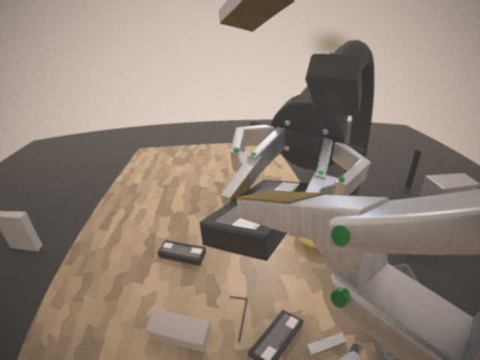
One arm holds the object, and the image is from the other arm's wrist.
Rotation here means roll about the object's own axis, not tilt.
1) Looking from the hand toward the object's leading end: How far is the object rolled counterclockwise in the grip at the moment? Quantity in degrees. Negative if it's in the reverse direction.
-12.3

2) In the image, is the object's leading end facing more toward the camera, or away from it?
Toward

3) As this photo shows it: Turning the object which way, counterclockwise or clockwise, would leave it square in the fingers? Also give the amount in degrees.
Clockwise, 12.3°

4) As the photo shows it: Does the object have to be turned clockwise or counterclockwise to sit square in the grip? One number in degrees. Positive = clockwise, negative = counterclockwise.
12.3
